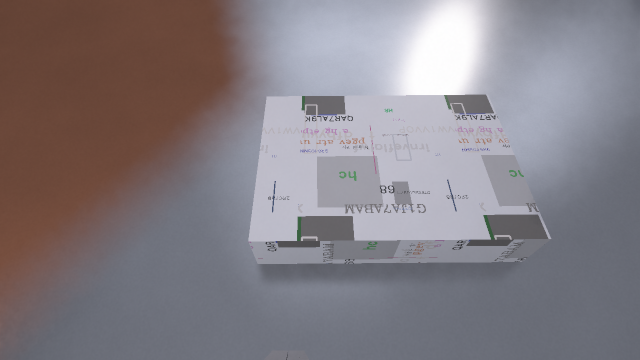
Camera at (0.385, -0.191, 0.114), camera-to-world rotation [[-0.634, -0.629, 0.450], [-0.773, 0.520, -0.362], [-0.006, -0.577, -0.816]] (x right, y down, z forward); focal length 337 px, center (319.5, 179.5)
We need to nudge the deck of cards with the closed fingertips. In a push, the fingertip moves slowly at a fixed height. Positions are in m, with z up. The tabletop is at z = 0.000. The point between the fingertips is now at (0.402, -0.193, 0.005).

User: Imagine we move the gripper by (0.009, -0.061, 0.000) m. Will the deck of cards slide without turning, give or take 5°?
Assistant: No
